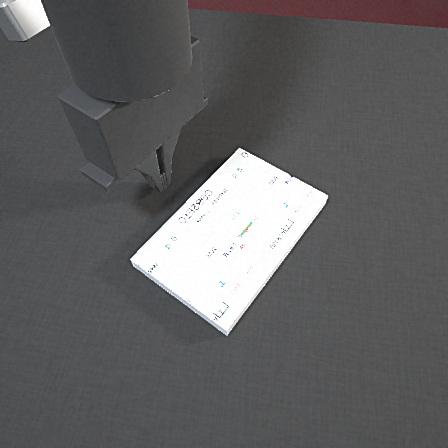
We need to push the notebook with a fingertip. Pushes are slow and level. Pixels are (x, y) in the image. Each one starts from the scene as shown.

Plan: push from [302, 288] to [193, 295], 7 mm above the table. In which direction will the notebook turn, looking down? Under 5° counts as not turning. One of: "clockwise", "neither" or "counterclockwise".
clockwise

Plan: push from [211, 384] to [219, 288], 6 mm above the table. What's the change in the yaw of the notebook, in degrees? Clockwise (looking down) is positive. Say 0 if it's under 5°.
0

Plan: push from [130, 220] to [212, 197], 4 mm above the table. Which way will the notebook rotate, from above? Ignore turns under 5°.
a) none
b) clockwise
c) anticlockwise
b

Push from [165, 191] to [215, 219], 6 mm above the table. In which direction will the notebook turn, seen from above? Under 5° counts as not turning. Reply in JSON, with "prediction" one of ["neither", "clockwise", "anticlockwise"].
{"prediction": "neither"}

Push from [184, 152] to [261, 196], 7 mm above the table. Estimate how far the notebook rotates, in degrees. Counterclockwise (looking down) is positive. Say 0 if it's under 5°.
-26

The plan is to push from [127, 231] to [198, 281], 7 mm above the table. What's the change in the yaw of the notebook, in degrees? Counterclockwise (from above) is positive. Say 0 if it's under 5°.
29

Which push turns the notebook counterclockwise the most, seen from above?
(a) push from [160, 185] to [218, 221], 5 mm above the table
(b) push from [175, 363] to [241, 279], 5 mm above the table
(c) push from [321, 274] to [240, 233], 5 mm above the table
(b)

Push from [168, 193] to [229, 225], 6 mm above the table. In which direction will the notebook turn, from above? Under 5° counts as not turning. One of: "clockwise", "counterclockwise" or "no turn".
no turn

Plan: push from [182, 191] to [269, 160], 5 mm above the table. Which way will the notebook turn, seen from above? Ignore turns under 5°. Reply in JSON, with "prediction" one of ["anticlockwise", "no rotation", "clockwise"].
{"prediction": "clockwise"}

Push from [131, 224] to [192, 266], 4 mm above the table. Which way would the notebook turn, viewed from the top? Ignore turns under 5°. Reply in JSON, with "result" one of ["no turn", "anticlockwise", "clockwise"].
{"result": "anticlockwise"}

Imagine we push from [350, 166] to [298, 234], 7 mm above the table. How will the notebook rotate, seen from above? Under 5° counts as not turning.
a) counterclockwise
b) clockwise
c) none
b
